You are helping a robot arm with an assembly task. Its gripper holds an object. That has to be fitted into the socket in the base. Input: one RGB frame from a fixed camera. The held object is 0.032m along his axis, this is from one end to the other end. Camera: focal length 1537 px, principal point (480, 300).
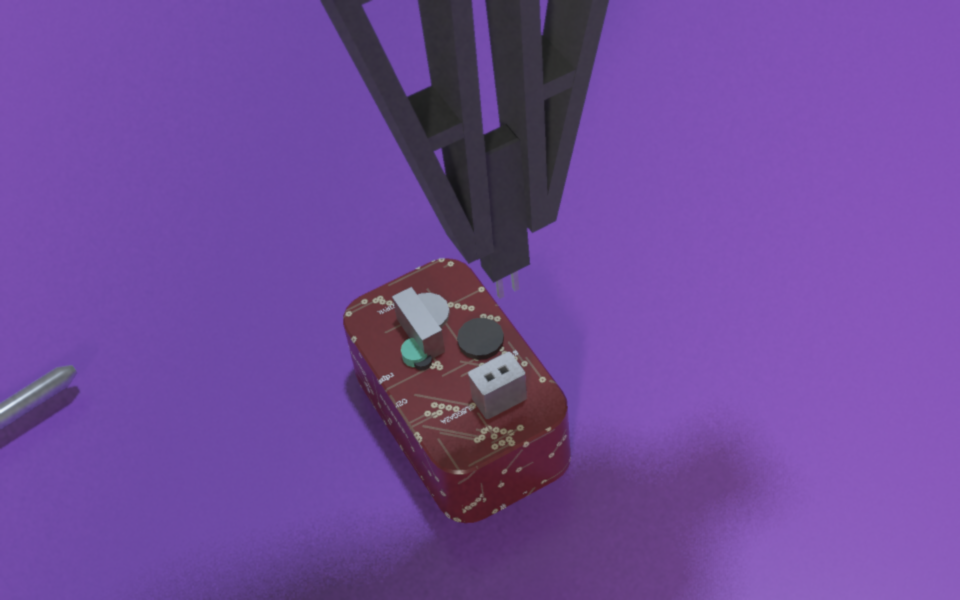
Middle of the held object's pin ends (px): (508, 292)
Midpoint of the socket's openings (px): (496, 373)
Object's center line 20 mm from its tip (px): (499, 201)
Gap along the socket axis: 22.2 mm
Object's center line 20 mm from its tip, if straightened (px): (499, 201)
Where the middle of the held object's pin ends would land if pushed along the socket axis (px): (517, 379)
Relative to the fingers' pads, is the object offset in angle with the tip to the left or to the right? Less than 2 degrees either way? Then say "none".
none
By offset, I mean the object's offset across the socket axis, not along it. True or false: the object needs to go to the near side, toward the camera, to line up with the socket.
False
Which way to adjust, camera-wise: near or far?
Far.
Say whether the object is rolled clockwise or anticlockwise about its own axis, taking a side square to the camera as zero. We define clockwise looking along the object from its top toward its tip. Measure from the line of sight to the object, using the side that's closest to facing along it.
Anticlockwise
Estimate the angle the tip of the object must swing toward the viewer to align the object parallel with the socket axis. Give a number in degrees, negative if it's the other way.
0
